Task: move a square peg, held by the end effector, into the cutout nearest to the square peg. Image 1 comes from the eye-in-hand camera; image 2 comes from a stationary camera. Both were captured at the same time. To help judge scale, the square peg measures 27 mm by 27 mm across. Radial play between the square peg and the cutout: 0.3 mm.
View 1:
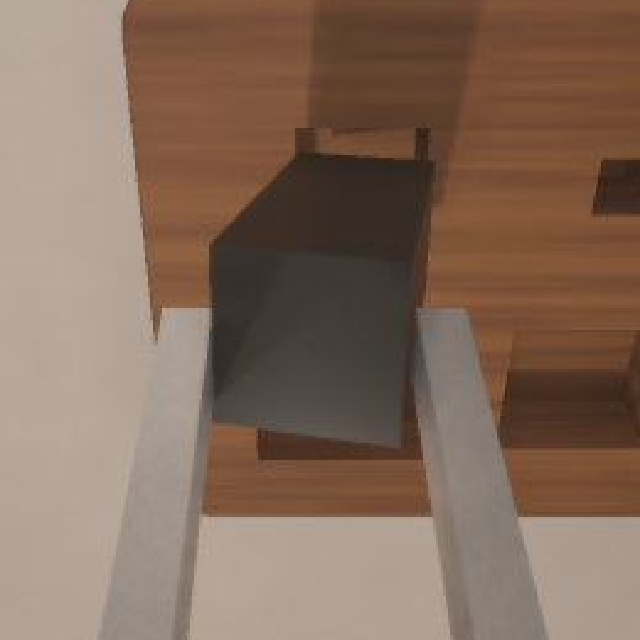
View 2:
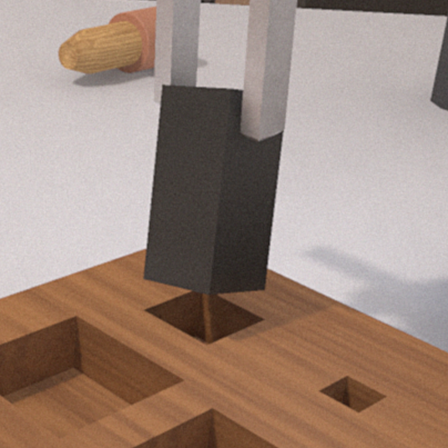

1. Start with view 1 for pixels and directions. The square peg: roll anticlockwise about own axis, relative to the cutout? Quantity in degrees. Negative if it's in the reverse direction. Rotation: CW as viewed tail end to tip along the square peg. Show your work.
Across its tip, its midline runs from [297, 216] to [430, 227]
Matched to the cutout, that would run from [297, 216] to [430, 227]
So it's rolled about 0°
Final answer: 0
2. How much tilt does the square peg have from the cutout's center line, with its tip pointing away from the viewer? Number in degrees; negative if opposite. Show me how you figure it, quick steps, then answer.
Tip at [363, 221]
50 mm back along its center line: [318, 318]
If it were straight, that would be at [386, 389]
The difference has a component of 67.8 px toward the viewer
At about 5.29 px/mm, that's 67.8 / 5.29 = 12.8 mm
Its tail end leans asin(12.8 / 50) = 15° that way, so its tip points away from the viewer
Final answer: +15
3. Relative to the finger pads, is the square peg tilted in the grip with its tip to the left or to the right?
right
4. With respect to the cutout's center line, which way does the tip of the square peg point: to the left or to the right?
right
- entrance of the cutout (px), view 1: [360, 187]
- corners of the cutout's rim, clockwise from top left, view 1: [295, 127], [430, 127], [420, 242], [295, 242]
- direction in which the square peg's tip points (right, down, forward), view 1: [0.21, -0.28, 0.94]
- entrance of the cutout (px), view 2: [204, 314]
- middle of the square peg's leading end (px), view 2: [204, 284]
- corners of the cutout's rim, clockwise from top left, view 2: [143, 310], [201, 287], [265, 319], [206, 345]
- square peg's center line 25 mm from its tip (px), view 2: [212, 204]
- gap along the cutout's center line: 11.2 mm
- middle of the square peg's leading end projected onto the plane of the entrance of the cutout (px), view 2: [200, 316]
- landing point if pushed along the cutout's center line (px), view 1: [359, 195]
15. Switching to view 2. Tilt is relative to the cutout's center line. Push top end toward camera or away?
toward
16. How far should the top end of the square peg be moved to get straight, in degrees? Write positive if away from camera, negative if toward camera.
-18°
